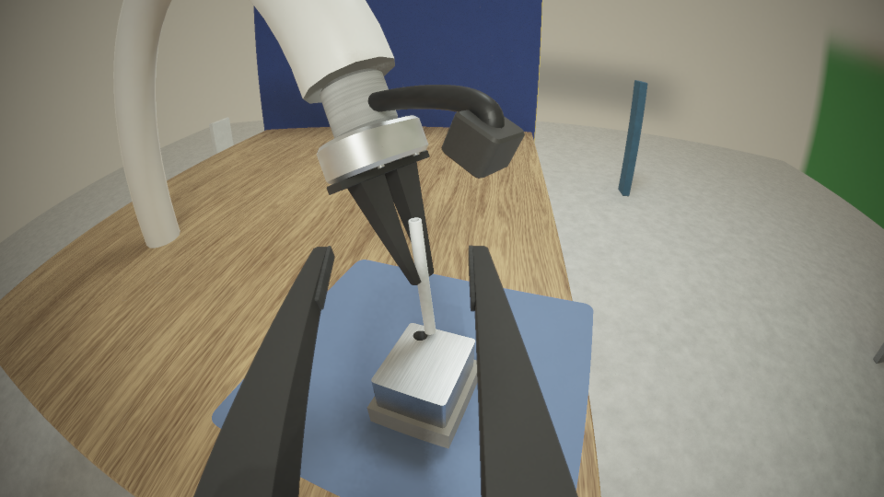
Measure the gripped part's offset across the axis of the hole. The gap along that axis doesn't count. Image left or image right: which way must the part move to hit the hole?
Image left

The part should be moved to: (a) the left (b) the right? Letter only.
a

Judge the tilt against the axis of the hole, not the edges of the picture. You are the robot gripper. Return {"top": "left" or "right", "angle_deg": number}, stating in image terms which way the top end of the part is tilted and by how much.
{"top": "left", "angle_deg": 4.8}

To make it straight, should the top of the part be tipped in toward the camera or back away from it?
It should be tipped 5.4 degrees in toward the camera.

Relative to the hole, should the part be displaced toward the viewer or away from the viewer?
Toward the viewer

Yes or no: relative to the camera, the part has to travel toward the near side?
Yes
